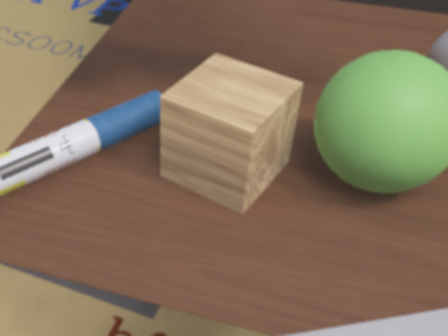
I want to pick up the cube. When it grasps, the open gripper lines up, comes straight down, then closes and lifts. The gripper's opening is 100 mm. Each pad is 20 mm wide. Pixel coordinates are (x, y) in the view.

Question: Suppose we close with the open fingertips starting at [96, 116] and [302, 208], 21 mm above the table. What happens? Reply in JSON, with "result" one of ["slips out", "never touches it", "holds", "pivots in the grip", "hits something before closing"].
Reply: {"result": "holds"}
